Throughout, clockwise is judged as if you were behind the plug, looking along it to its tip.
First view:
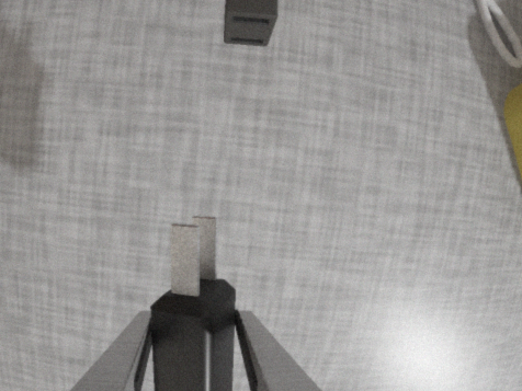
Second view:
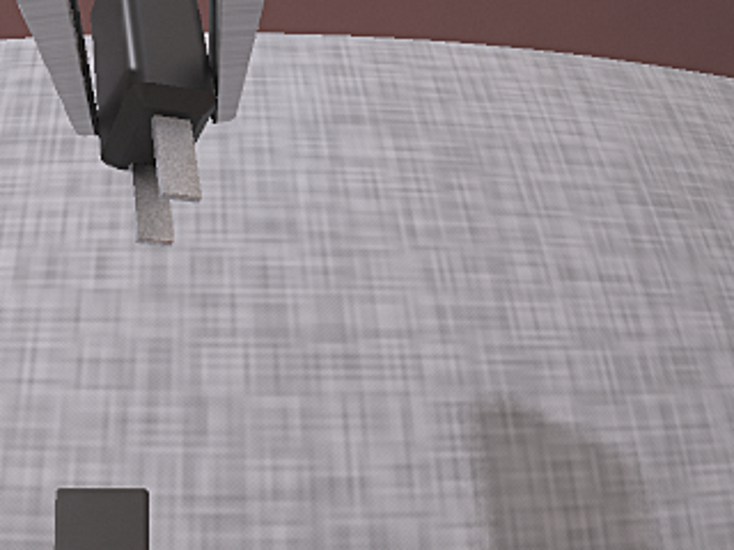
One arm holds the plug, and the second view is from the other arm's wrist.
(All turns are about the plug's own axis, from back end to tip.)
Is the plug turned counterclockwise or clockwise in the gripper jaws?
Counterclockwise

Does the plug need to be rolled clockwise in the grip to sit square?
Yes
